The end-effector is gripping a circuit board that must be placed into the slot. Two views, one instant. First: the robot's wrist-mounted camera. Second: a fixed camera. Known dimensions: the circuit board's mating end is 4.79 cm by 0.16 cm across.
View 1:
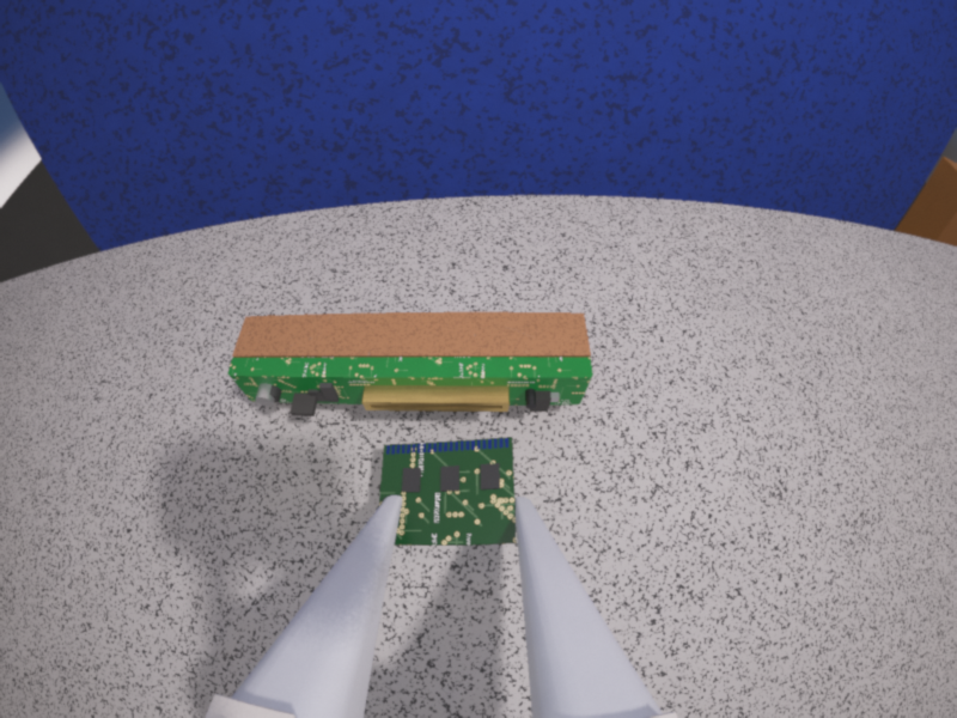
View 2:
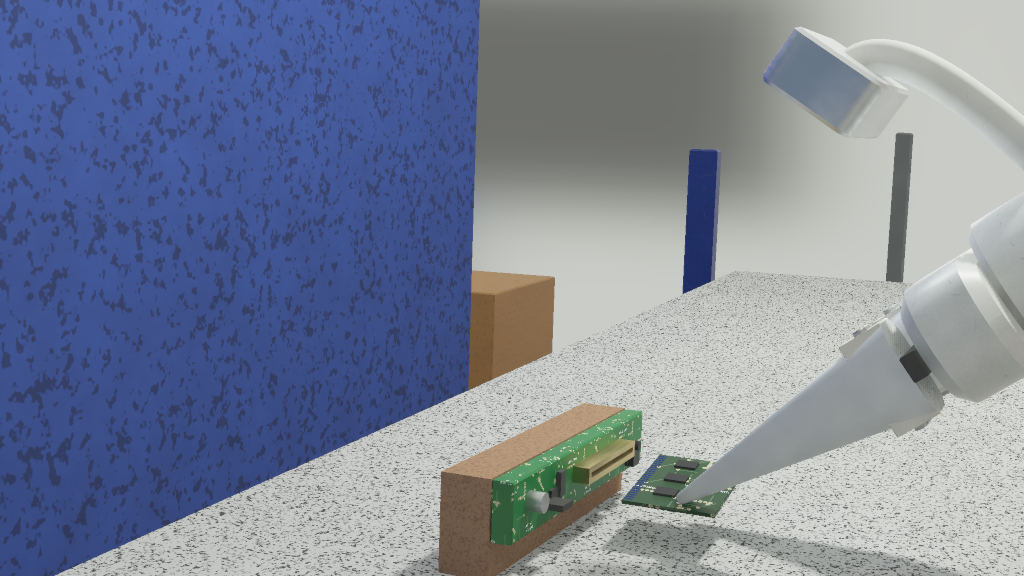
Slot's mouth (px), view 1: (435, 407)
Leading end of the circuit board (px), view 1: (446, 441)
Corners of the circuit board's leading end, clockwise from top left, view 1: (385, 444), (510, 436), (511, 438), (386, 445)
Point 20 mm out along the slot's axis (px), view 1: (432, 459)
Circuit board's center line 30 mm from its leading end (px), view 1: (444, 523)
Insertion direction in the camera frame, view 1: [0.00, -0.84, 0.54]
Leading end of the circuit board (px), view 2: (641, 477)
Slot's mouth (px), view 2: (612, 461)
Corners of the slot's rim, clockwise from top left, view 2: (591, 472), (632, 446), (632, 452), (591, 478)
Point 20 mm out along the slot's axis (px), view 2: (659, 468)
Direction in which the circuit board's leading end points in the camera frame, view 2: [-0.91, -0.08, 0.41]
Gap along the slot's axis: 11.1 mm
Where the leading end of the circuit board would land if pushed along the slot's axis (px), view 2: (615, 474)
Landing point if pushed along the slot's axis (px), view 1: (447, 414)

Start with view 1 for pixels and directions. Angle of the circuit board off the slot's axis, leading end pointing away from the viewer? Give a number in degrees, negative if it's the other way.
0

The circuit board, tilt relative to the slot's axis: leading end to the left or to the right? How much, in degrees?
0°

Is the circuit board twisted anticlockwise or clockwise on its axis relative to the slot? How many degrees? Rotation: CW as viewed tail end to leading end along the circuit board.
Anticlockwise, 10°

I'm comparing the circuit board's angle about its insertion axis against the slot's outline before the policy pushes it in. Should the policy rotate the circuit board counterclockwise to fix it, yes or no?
No.

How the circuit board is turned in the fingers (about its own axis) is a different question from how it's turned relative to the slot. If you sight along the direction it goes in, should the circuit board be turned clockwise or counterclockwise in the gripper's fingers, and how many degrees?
Clockwise, 10 degrees

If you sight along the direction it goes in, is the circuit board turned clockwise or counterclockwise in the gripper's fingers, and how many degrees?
Counterclockwise, 10 degrees

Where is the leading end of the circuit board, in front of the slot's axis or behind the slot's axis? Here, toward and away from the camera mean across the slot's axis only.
Behind

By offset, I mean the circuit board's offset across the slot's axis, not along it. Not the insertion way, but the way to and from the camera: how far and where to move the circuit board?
5.7 mm closer to the camera

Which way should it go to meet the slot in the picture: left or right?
Left

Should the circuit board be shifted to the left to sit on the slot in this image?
Yes
